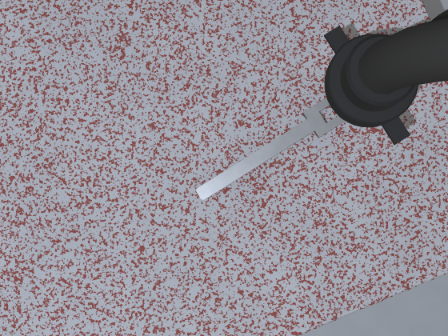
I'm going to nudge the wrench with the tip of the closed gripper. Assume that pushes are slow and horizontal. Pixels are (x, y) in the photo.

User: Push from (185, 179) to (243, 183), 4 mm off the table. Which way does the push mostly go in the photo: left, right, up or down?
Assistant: right

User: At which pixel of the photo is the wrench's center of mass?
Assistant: (274, 147)

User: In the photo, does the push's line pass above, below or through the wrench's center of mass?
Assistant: Below it

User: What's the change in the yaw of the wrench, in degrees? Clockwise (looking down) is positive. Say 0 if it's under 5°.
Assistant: -19
